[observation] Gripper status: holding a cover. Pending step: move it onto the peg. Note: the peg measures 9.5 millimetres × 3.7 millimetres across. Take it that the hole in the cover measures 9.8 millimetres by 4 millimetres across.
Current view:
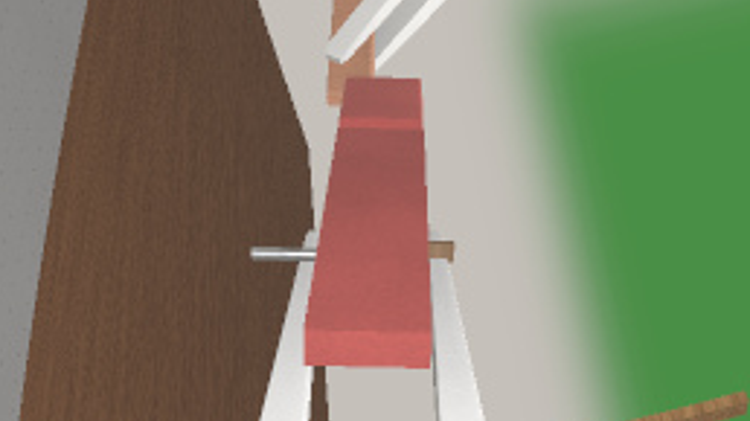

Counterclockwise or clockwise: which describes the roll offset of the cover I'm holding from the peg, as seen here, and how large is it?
Clockwise, 7°.
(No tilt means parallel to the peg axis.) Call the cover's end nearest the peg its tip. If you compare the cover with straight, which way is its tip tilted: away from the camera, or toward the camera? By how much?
Away from the camera, 15 degrees
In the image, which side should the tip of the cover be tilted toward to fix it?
Left
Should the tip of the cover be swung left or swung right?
It should be swung left.
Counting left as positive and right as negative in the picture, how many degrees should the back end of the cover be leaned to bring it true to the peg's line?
-2°
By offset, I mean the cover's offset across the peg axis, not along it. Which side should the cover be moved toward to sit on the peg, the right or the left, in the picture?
left
